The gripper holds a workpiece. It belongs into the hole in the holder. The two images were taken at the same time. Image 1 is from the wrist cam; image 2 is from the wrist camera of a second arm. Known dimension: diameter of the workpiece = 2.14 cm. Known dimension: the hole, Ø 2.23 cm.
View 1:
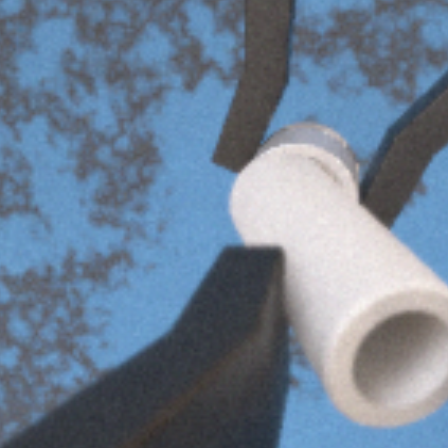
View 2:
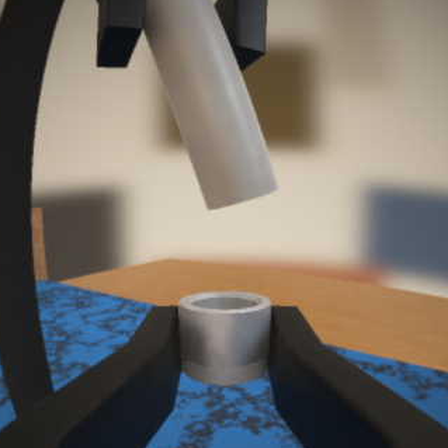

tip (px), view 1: [280, 201]
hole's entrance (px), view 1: [297, 202]
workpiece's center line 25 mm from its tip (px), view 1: [312, 242]
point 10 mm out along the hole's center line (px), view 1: [294, 216]
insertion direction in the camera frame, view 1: [0.02, -0.45, 0.89]
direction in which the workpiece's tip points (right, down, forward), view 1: [-0.33, -0.41, 0.85]
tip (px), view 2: [242, 198]
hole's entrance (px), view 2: [224, 300]
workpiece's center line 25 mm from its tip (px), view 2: [215, 117]
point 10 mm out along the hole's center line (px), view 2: [224, 269]
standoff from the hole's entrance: 32.3 mm
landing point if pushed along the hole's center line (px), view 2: [242, 307]
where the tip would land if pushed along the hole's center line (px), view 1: [295, 158]
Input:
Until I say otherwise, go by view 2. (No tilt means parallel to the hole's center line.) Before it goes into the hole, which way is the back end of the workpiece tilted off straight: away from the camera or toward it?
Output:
The back end is tilted 10.2° toward the camera.
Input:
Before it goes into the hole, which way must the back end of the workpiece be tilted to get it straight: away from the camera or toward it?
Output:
The back end must be tilted 10.2° away from the camera.
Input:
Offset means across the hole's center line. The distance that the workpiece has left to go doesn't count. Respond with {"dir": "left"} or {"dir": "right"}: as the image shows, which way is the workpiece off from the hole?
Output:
{"dir": "right"}
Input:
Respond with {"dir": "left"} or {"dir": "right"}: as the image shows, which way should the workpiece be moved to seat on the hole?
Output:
{"dir": "left"}
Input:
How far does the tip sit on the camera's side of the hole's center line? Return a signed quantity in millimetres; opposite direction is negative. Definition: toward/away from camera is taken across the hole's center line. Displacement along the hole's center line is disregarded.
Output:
10.2
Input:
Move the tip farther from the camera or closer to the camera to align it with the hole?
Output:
farther
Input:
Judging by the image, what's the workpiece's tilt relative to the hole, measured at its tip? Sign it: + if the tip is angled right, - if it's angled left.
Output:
17.6°
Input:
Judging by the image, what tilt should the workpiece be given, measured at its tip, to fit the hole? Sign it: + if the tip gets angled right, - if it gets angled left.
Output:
-17.6°
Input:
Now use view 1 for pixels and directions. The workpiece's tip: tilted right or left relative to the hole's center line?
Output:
left
